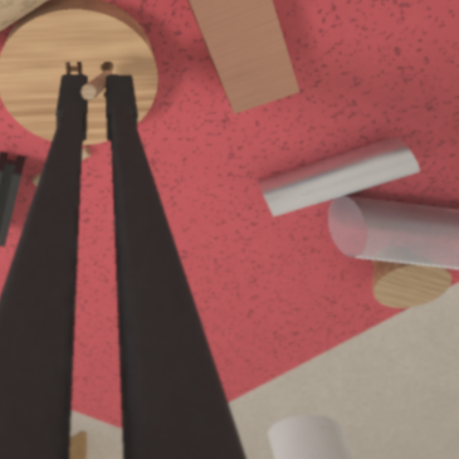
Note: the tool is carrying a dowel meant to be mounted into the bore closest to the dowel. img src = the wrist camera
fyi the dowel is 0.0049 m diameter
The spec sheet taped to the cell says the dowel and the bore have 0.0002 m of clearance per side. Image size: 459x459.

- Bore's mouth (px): (107, 67)
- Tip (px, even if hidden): (107, 76)
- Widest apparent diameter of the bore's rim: 13 px
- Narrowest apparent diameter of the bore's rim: 11 px
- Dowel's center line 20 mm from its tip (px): (97, 84)
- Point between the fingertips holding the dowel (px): (96, 88)
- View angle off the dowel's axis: 12.4°
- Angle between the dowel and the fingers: 27.1°
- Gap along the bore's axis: 6.3 mm
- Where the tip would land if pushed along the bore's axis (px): (107, 67)
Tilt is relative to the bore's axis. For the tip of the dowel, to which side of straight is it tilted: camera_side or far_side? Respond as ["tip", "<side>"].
["tip", "far_side"]
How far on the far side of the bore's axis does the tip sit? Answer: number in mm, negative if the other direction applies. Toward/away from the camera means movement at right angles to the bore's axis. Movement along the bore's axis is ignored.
0.1
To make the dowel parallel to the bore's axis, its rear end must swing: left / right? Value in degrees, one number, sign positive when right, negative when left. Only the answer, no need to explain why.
9.8
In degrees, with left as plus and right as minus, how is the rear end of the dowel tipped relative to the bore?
+9.8°
